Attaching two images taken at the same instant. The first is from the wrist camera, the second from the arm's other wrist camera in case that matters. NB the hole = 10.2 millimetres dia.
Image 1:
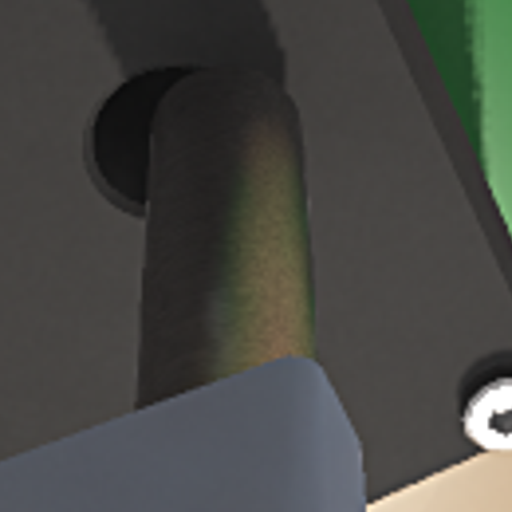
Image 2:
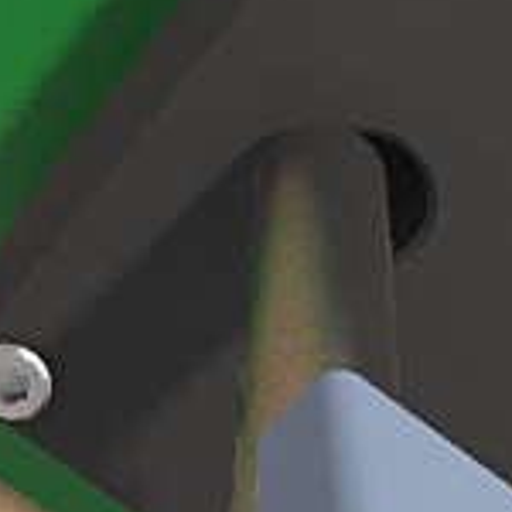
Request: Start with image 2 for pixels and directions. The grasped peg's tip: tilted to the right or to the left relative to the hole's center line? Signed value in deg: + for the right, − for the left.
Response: -3

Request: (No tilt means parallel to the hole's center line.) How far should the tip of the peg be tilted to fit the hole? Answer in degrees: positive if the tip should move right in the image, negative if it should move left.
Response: +3°

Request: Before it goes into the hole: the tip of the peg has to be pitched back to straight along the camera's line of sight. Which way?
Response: Away from the lens

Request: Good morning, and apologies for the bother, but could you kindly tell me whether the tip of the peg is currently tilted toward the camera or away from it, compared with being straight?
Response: Toward

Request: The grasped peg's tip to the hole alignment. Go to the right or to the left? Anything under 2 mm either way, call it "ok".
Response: right

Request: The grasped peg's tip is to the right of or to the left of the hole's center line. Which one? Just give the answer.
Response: left
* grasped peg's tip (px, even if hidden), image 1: (227, 130)
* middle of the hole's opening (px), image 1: (171, 144)
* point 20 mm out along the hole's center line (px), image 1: (211, 319)
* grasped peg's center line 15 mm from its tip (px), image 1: (227, 256)
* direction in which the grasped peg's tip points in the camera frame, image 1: [-0.01, -0.66, 0.75]
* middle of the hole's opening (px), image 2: (361, 202)
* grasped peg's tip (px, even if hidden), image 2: (320, 179)
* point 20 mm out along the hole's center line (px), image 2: (353, 318)
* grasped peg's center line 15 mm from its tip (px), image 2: (319, 288)
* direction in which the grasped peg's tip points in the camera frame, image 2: [-0.01, -0.66, 0.75]
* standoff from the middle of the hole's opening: 1.7 mm
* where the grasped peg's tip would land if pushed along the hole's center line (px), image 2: (321, 171)
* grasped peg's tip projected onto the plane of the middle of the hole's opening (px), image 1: (223, 117)
